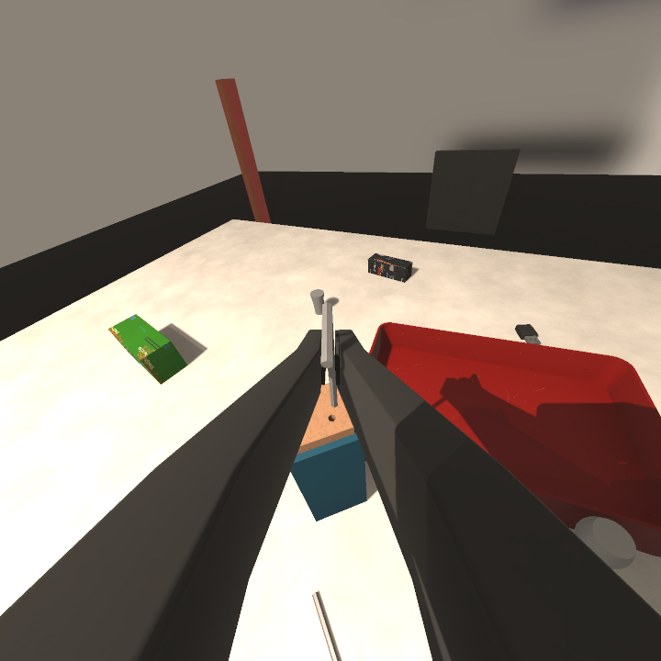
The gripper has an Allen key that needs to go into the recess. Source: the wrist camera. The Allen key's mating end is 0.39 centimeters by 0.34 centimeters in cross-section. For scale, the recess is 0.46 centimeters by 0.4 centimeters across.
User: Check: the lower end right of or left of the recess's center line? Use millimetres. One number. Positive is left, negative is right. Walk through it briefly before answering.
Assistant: Lower end at (334, 404), recess at (332, 417)
Gap along the axis ≈ 9.8 mm
Pushed straight in, it lands at (336, 414)
Its miss has a component of 4.5 px right
Scale that way ≈ 1.82 px/mm
Offset = 4.5 / 1.82 = 2.5 mm
Final answer: -2.5
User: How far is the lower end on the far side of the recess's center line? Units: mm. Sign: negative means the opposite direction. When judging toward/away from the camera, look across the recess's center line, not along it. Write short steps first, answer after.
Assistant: Lower end at (334, 404), recess at (332, 417)
Gap along the axis ≈ 9.8 mm
Pushed straight in, it lands at (336, 414)
Its miss has a component of 2.5 px farther from the camera
Scale that way ≈ 1.63 px/mm
Offset = 2.5 / 1.63 = 1.5 mm
Final answer: 1.5
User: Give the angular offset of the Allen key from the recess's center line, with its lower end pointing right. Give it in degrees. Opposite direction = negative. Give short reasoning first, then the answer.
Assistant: Lower end at (334, 404)
50 mm back along its center line: (329, 342)
If it were straight, that would be at (322, 335)
The difference has a component of 5.7 px right
At about 2.5 px/mm, that's 5.7 / 2.5 = 2.3 mm
Its back end leans asin(2.3 / 50) = 3° that way, so its lower end points left
Final answer: -3
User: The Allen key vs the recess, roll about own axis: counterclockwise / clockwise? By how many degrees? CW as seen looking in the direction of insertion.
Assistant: Hard to tell from this view: probably between 23° clockwise and 14° counterclockwise. I'd look again from closer, or from another side.
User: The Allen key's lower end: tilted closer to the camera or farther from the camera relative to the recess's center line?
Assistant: farther
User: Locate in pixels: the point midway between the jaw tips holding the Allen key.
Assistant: (330, 347)
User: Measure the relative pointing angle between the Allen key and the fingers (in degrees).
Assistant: 57°
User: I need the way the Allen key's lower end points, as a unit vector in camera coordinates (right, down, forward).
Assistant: [0.05, 0.69, 0.72]
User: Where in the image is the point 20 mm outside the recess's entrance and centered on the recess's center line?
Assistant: (328, 396)
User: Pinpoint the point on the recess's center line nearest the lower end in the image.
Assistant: (330, 407)
